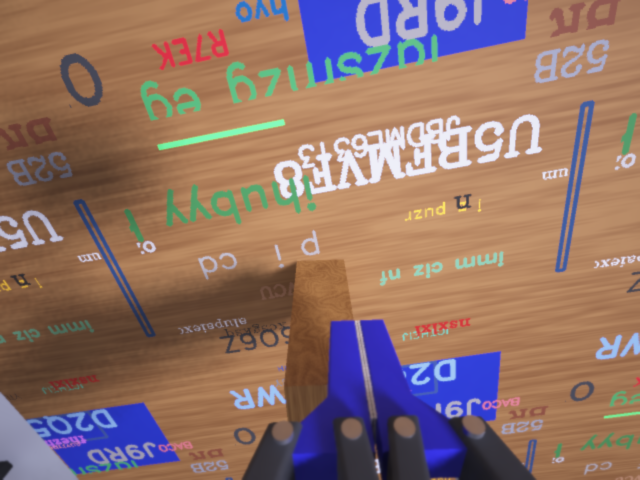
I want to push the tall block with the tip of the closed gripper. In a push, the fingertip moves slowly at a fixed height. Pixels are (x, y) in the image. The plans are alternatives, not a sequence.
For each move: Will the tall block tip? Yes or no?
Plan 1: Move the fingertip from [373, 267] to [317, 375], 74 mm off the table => Yes
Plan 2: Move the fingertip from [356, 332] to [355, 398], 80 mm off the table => Yes
